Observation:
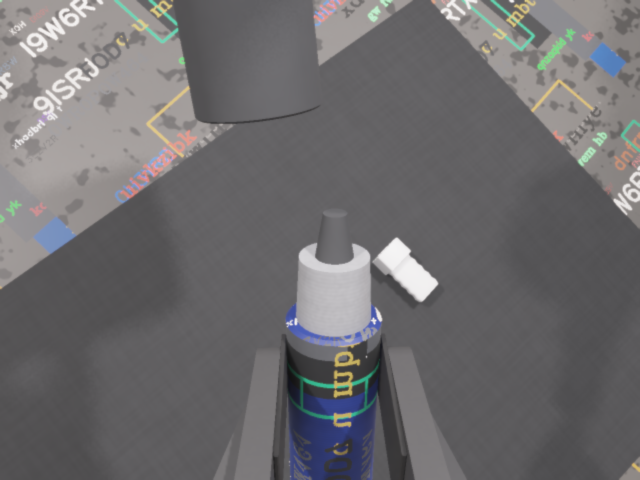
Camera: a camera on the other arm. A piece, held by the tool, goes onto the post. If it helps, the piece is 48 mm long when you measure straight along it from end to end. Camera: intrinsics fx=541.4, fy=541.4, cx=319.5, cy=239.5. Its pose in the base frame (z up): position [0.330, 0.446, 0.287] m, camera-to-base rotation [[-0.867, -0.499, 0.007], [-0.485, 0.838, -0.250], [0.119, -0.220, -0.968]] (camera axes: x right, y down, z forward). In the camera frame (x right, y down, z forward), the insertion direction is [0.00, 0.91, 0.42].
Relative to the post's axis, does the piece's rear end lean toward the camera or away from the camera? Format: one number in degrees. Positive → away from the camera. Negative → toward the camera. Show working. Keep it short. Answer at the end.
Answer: If it were straight, the piece would be seen about 79° from end-on
It's seen about 81° from end-on
Its rear end leans 81 - 79 = 2° away from the camera, so its leading end points toward the camera
Final answer: 2

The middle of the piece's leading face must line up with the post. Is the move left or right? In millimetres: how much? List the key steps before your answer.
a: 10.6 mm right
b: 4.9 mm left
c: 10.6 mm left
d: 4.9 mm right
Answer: Leading end at (259, 110), post at (335, 212)
Gap along the axis ≈ 17.1 mm
Pushed straight on, it lands at (264, 228)
Its miss has a component of 70.6 px left
Scale that way ≈ 6.63 px/mm
Offset = 70.6 / 6.63 = 10.6 mm
Final answer: a

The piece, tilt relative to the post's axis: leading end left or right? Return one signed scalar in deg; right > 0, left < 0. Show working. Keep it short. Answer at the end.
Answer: Leading end at (259, 110)
10 mm back along its center line: (247, 30)
If it were straight, that would be at (256, 29)
The difference has a component of 8.4 px left
At about 8.03 px/mm, that's 8.4 / 8.03 = 1.0 mm
Its rear end leans asin(1.0 / 10) = 6° that way, so its leading end points right
Final answer: 6

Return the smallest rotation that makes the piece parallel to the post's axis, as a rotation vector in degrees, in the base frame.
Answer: [0, -4, -5]

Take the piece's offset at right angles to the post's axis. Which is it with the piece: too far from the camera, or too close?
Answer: Too close to the camera, 5.9 mm.

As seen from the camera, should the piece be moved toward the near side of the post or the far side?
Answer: far

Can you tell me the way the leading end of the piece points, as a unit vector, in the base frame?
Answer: [-0.54, 0.62, -0.57]

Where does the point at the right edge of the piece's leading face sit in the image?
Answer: (322, 103)

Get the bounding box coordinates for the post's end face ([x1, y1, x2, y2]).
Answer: [322, 208, 347, 217]

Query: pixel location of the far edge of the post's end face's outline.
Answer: (334, 208)

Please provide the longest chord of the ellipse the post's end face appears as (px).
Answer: 24

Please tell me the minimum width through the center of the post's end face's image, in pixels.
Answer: 9

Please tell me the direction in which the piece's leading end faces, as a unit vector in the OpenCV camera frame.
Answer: [0.10, 0.91, 0.39]

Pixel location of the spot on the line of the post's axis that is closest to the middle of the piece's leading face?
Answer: (336, 102)
